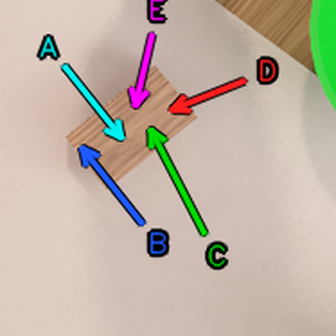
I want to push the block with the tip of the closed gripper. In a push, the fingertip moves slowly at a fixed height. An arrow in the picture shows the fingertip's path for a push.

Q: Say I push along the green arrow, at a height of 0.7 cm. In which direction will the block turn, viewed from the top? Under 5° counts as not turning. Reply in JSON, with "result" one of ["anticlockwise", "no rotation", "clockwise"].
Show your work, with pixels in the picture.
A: The push goes from [204, 233] to [151, 130].
In the picture, it goes mostly up.
The center of mass is at [130, 126].
The push's line passes right of the center of mass.
Pushing up, right of the center of mass, turns it counterclockwise.
Answer: {"result": "anticlockwise"}
